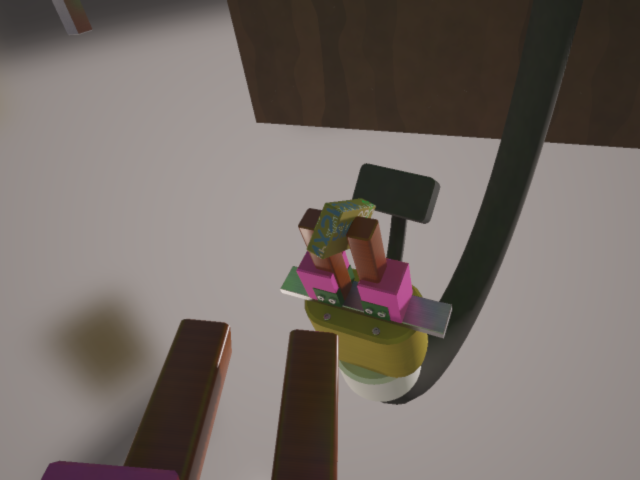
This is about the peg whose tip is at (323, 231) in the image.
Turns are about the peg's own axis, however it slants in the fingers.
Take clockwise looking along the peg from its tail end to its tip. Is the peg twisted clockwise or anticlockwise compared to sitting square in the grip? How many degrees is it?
17 degrees anticlockwise
